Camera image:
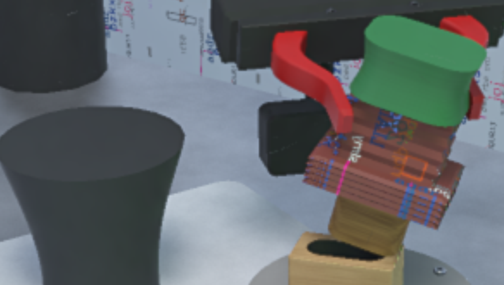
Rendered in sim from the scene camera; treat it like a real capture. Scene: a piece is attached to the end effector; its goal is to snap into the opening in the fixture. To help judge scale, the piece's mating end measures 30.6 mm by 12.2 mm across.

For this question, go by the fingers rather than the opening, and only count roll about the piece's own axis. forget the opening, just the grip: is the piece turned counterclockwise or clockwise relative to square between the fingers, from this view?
clockwise
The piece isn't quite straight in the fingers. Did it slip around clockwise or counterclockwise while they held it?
It slipped around clockwise, 31.9 degrees.
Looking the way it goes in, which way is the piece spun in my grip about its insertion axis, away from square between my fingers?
Clockwise
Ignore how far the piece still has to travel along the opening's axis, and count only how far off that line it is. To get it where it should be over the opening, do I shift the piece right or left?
left
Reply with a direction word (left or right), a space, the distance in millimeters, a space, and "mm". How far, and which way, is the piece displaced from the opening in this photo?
right 6.4 mm
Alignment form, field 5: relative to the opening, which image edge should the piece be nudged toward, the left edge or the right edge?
Left edge
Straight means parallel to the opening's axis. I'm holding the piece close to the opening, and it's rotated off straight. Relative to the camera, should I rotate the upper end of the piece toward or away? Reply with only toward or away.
away
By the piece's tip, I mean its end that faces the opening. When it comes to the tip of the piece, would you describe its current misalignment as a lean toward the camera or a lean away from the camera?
Away
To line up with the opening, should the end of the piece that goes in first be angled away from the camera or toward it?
toward
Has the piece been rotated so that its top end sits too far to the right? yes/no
yes
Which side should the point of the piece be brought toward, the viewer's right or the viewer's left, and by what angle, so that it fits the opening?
The viewer's right, 13.7°
